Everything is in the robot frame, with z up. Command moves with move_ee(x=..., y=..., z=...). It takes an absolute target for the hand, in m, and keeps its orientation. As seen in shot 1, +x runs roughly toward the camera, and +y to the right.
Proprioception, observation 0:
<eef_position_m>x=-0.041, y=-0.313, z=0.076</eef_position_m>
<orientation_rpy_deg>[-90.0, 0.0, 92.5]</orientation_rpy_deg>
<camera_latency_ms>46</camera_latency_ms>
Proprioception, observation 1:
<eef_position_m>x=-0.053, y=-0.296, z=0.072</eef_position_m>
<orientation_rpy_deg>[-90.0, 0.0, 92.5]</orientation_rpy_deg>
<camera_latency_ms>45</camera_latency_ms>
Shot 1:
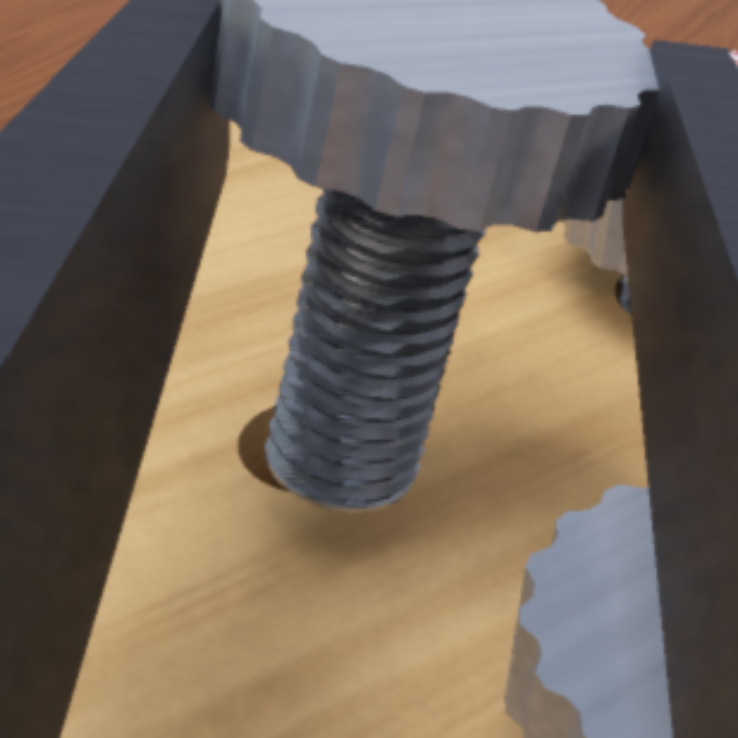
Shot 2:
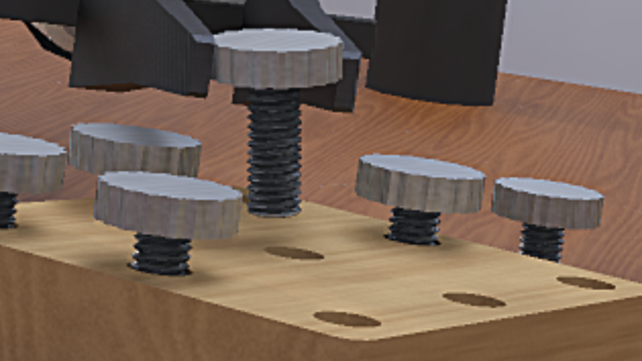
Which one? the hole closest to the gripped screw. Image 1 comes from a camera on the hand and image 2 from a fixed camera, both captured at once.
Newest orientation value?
[-90.0, 0.0, 92.5]
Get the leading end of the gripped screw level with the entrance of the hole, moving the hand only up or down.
move_ee(x=-0.053, y=-0.296, z=0.065)
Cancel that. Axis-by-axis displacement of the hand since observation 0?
x=-0.012, y=0.017, z=-0.004
